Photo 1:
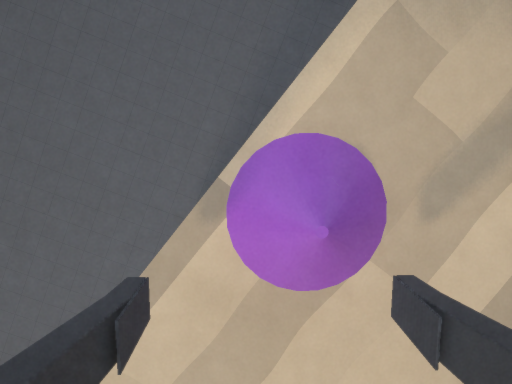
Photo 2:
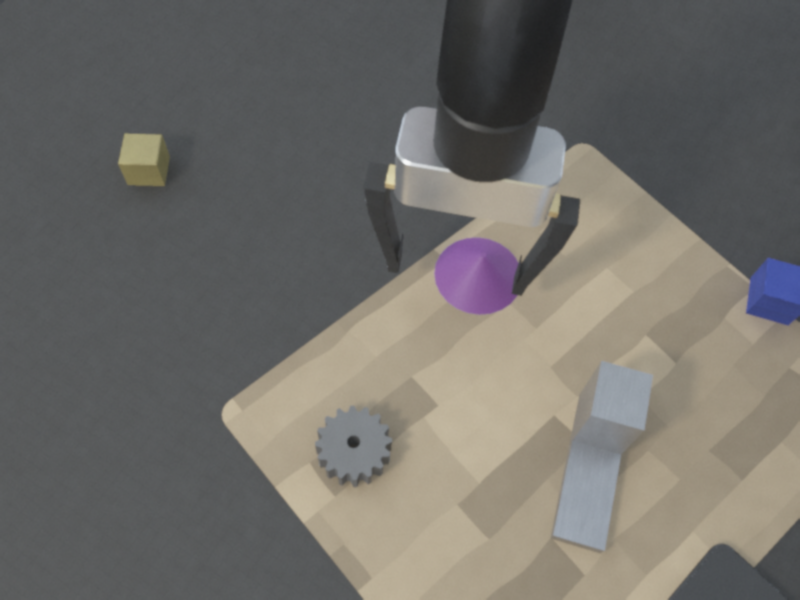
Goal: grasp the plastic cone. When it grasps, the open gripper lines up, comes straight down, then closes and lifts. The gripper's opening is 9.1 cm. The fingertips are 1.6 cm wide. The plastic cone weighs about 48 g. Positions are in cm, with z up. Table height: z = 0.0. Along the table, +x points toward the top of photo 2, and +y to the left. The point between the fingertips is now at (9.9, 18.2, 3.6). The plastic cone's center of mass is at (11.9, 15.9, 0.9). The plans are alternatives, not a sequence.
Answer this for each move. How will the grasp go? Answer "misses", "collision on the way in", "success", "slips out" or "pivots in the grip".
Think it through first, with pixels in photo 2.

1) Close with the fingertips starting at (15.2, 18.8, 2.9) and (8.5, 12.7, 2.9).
Open fingertips: (445, 224) and (524, 296)
Their height above the table: 2.9 cm
Way in: clear.
The fingers overlap it by 0.5 cm from their tips.
They meet a corner or a slope.
That's too steep for friction to hold.
Answer: slips out

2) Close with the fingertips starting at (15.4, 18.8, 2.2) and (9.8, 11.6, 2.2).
Open fingertips: (444, 226) and (534, 286)
Their height above the table: 2.2 cm
Way in: clear.
The fingers overlap it by 1.3 cm from their tips.
They meet a corner or a slope.
That's too steep for friction to hold.
Answer: slips out
